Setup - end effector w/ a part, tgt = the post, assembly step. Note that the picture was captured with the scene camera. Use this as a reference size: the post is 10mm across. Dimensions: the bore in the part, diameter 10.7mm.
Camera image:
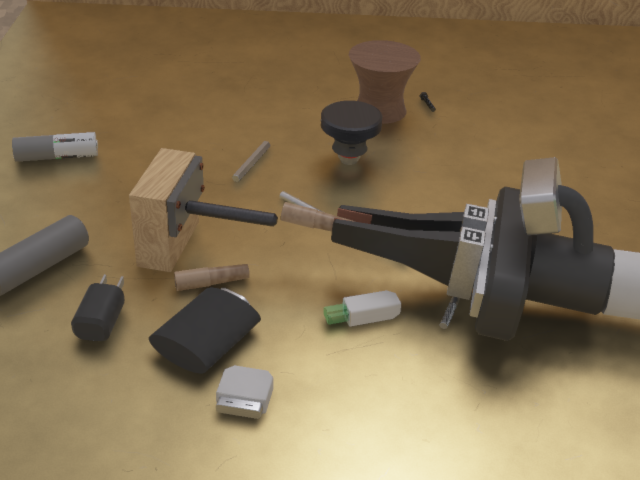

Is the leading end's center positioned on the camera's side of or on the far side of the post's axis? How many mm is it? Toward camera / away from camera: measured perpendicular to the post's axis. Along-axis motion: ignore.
Can't tell exactly from this view: somewhere between 0 mm and 16 mm to the far side. I'd look again from closer, or from another side.
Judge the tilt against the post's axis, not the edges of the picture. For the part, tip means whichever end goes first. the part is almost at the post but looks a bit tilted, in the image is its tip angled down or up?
its tip is angled up.
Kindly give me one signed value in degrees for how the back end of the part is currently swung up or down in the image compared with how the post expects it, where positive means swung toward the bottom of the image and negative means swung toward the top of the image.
+5°
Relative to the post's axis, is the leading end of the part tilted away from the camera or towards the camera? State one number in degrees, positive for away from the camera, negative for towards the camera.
-3
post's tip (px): [276, 220]
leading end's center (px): [283, 211]
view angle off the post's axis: 79°
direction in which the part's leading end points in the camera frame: [-0.97, -0.24, 0.10]
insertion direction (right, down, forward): [-0.98, -0.15, 0.15]
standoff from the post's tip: 3 mm
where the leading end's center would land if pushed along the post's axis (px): [279, 210]
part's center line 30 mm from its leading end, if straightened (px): [322, 217]
